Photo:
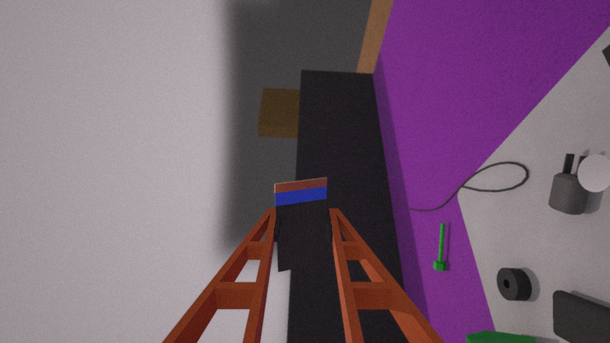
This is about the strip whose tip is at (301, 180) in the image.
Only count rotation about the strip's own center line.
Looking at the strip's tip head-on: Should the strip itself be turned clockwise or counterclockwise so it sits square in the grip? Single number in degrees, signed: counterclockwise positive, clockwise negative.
-17

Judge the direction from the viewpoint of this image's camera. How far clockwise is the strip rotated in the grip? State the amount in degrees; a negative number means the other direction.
-17

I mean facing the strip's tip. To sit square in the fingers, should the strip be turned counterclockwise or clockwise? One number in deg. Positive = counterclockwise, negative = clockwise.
-17

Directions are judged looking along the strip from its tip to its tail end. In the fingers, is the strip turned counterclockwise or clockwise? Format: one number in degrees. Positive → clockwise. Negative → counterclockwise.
-17
